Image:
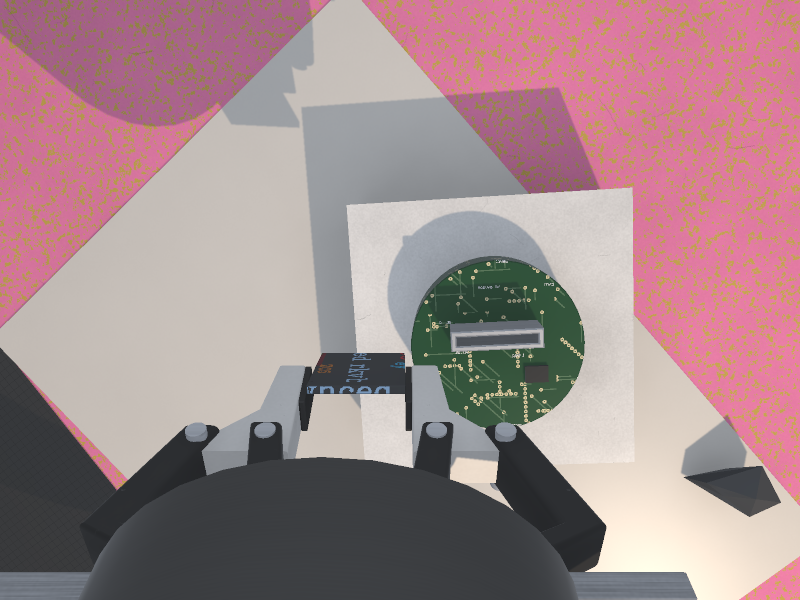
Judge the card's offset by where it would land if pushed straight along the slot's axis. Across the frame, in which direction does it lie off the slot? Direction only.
left
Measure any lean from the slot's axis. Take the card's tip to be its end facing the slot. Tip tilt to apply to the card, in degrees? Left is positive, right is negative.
-3.4°
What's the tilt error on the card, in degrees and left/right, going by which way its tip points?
3.4° left
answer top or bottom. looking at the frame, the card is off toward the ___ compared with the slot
bottom
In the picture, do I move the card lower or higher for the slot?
Move it higher in the picture.
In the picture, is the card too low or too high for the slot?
It's too low in the picture.
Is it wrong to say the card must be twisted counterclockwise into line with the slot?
No
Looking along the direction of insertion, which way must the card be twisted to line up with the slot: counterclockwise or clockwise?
counterclockwise
